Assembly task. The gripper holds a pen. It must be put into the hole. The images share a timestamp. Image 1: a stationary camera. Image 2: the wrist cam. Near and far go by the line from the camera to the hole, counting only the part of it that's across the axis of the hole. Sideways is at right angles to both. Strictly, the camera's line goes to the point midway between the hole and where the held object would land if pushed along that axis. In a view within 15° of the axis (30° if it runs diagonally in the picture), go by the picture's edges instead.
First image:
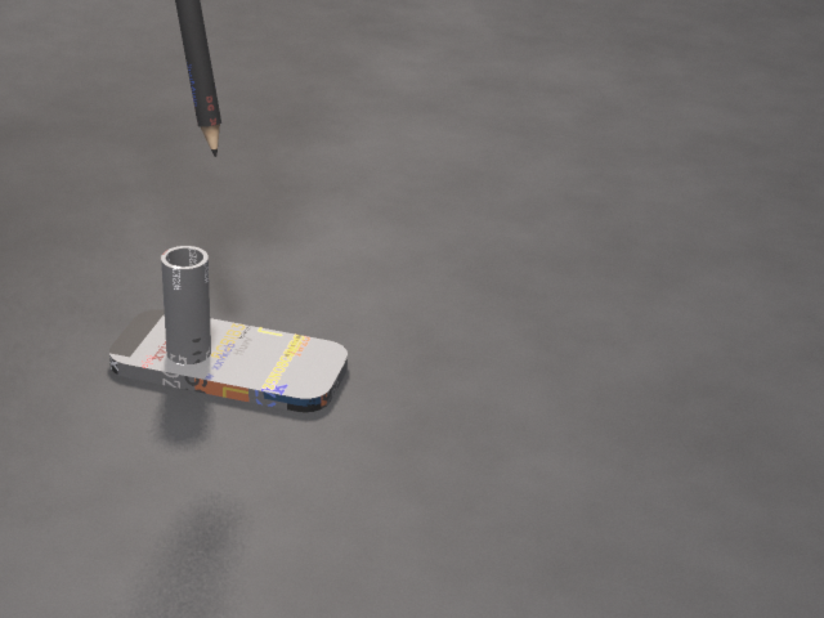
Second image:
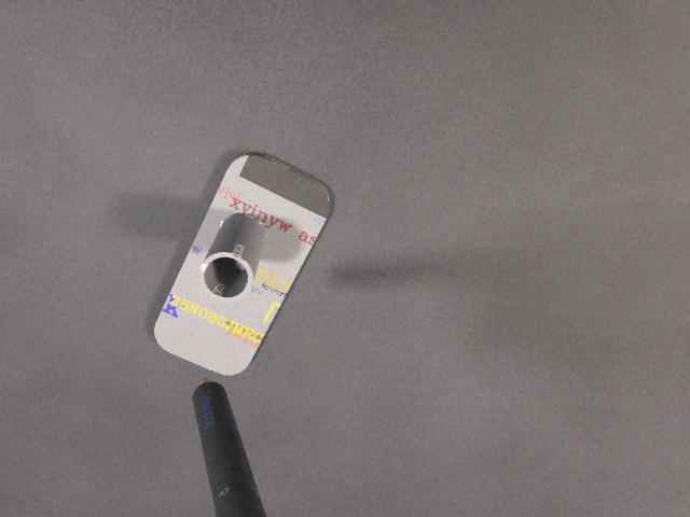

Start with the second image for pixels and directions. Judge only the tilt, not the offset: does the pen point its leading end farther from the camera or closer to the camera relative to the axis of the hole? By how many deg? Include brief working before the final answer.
Leading end at (204, 379)
50 mm back along its center line: (230, 478)
If it were straight, that would be at (159, 511)
The difference has a component of 44.1 px closer to the camera
At about 4.1 px/mm, that's 44.1 / 4.1 = 10.8 mm
Its tail end leans asin(10.8 / 50) = 12° that way, so its leading end points farther from the camera
Final answer: farther, 12 degrees
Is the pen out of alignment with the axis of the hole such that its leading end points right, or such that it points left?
left
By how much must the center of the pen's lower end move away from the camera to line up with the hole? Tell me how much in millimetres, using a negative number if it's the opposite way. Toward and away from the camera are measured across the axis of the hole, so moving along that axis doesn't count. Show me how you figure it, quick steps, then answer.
The second image: leading end at (204, 379), hole at (226, 277)
The first image: leading end at (215, 156), hole at (184, 257)
Let g be the gap along the axis, d the offset away from the second image's camera, and s the offset to the right in the second image
s ≈ 4.3 mm
In the second image it looks 27.3 mm out along the axis: 0.41 g + 0.91 d - 0.02 s = 27.3
In the first image it looks 35.4 mm out along the axis: 0.87 g - 0.16 d + 0.48 s = 35.4
Solving: g = 40.5 mm, d = 11.8 mm
Final answer: -11.8
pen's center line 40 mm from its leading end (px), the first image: (195, 44)
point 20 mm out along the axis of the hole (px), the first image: (182, 209)
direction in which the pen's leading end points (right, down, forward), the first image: [0.13, 0.94, 0.30]
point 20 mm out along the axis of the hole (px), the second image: (215, 304)
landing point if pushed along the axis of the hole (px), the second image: (227, 313)
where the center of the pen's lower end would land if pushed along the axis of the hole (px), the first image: (218, 255)
